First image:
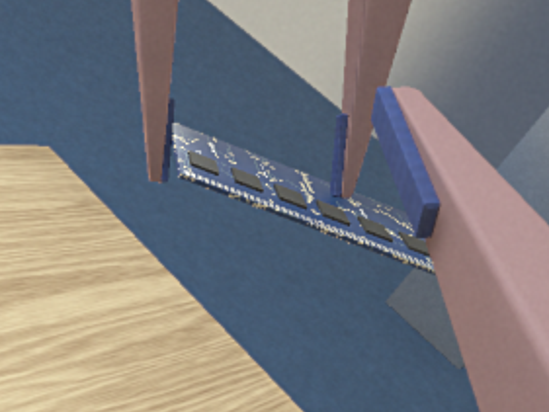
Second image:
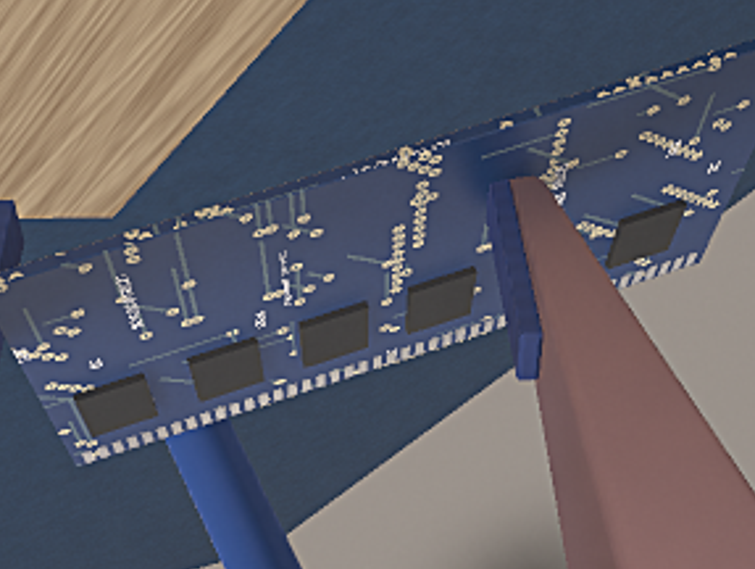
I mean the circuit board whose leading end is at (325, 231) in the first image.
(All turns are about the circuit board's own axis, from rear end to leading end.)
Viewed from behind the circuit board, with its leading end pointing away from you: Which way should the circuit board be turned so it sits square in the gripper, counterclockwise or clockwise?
clockwise
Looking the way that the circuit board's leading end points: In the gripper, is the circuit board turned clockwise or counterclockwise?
counterclockwise
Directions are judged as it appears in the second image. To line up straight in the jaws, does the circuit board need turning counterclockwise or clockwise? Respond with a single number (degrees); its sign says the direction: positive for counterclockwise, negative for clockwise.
-17
